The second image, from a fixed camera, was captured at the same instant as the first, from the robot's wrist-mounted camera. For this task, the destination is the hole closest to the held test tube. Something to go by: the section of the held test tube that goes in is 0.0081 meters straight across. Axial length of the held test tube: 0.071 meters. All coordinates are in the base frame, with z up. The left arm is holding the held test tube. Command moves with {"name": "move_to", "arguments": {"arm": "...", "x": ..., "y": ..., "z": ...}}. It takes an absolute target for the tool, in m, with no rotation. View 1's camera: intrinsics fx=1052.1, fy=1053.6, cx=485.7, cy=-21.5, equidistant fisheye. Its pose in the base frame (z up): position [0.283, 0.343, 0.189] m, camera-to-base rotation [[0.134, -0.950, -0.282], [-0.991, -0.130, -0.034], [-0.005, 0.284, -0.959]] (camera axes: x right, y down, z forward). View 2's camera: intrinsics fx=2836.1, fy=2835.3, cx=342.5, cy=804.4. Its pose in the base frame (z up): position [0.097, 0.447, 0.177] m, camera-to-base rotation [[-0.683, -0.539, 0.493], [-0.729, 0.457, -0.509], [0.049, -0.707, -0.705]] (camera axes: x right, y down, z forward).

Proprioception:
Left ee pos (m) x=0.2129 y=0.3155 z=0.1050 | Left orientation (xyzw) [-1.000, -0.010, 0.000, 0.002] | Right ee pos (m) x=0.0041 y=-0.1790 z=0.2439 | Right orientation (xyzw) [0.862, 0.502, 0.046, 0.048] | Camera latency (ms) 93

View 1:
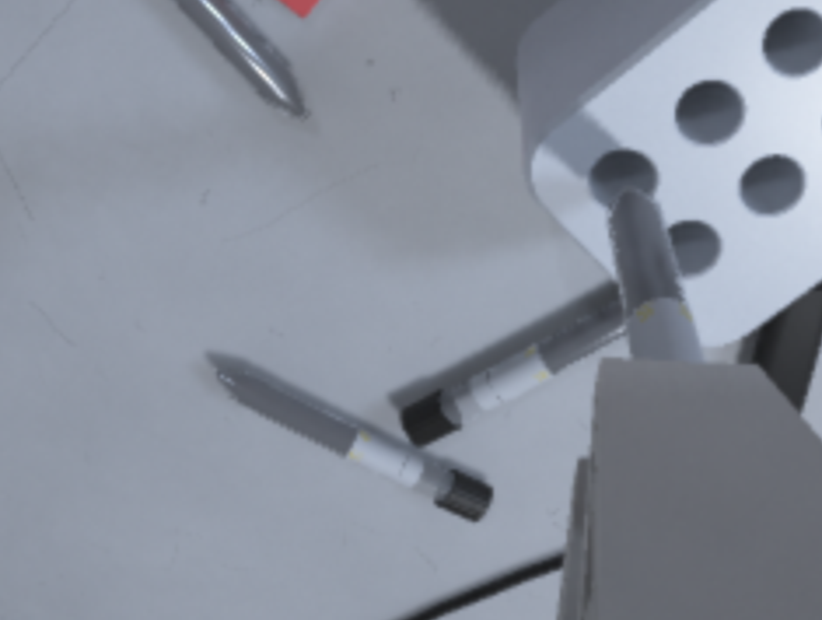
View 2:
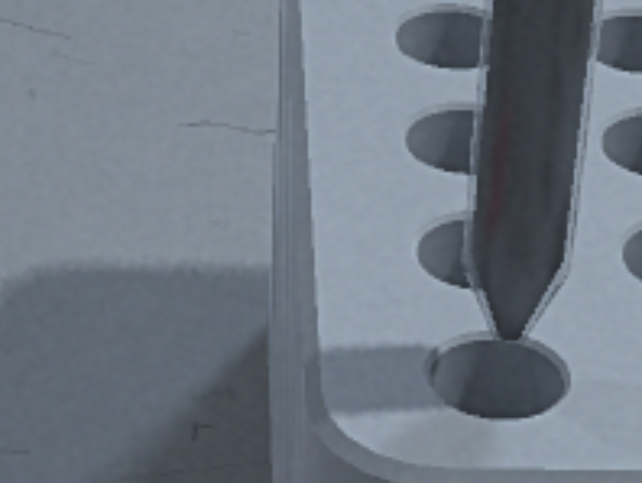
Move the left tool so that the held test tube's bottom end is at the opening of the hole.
{"name": "move_to", "arguments": {"arm": "left", "x": 0.2131, "y": 0.3161, "z": 0.1022}}
